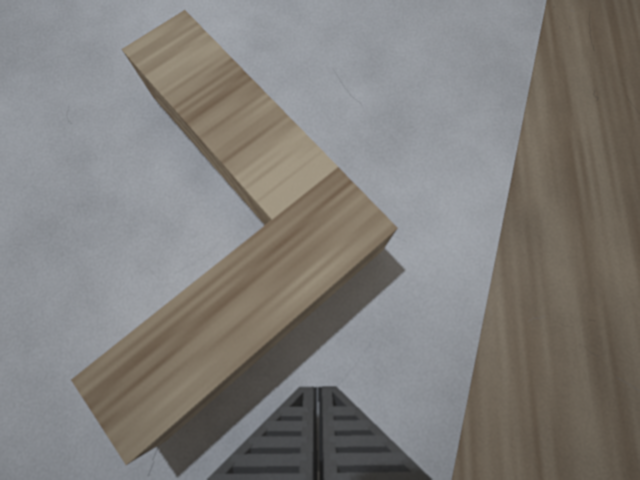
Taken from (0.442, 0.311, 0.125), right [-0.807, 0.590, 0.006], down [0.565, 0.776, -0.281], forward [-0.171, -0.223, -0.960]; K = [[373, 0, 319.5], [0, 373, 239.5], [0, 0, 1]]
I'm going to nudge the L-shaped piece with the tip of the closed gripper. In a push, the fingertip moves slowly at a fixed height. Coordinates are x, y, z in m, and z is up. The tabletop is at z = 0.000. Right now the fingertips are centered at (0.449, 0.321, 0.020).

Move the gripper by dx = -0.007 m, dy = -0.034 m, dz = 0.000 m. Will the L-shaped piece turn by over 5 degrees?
No
